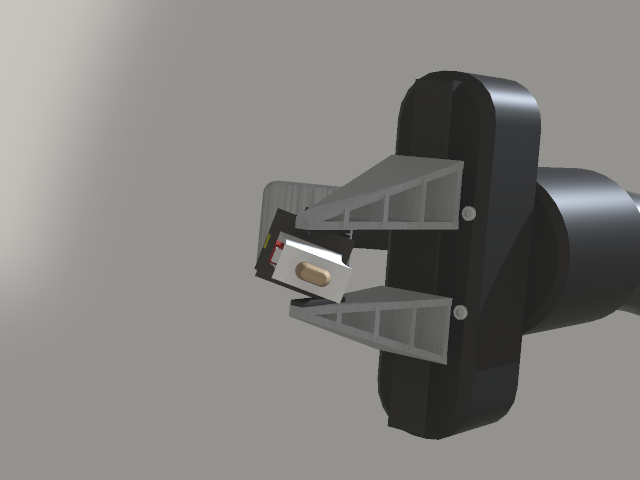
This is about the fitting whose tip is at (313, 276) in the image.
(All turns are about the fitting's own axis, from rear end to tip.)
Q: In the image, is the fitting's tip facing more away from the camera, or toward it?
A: Toward
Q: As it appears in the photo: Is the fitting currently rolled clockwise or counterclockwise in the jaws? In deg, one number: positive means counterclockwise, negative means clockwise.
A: -17.3
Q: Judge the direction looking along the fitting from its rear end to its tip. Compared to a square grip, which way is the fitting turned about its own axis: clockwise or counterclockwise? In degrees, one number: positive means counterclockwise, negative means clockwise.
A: 17.3
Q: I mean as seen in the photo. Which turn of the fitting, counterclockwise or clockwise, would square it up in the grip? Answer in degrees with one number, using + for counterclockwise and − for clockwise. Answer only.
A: 17.3
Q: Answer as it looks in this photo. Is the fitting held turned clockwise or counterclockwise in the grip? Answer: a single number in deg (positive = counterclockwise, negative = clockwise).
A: -17.3
